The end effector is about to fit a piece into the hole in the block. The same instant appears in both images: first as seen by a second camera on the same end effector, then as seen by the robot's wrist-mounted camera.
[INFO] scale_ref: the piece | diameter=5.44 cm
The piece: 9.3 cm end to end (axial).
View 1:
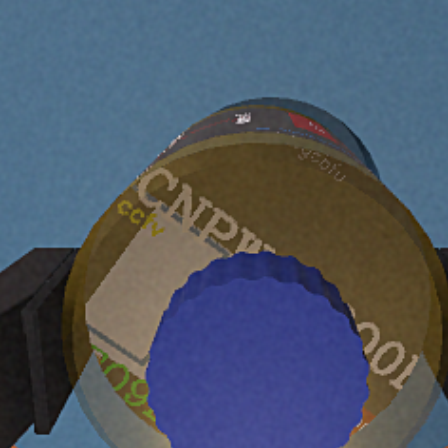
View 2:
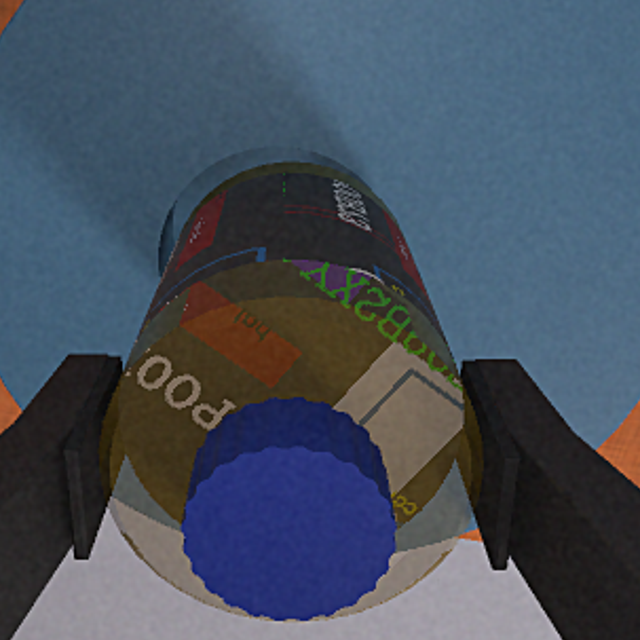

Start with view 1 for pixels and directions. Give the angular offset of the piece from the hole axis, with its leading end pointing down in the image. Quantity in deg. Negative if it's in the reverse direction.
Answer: 0

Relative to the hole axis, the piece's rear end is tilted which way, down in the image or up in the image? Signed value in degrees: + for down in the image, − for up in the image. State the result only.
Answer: 0

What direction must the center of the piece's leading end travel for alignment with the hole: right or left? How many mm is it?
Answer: 3.3 mm right

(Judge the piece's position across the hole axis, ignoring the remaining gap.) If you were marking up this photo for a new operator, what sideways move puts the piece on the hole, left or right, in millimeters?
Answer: Right, 3.3 mm
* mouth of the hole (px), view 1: (270, 215)
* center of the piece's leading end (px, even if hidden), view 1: (257, 221)
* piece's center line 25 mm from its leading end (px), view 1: (257, 246)
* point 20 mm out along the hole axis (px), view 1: (272, 234)
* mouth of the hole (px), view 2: (277, 265)
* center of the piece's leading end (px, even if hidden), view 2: (290, 275)
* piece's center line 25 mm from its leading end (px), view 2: (290, 319)
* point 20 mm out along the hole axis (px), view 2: (275, 297)
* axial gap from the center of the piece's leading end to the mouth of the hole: 6.7 mm
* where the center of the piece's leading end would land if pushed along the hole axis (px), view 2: (291, 265)
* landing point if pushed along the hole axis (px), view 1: (257, 215)
